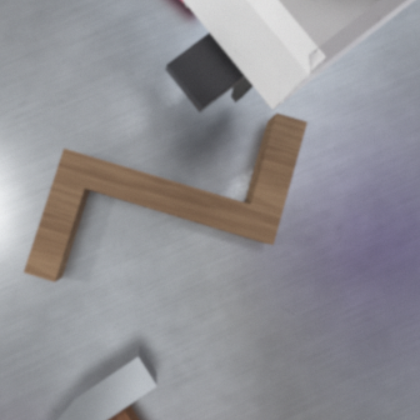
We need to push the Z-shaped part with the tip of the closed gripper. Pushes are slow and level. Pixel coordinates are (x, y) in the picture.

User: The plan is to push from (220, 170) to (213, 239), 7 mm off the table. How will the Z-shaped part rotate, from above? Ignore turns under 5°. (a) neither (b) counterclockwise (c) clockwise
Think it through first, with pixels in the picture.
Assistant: In the picture, it goes mostly down.
The center of mass is at (167, 197).
The push's line passes right of the center of mass.
Pushing down, right of the center of mass, turns it clockwise.
Answer: c
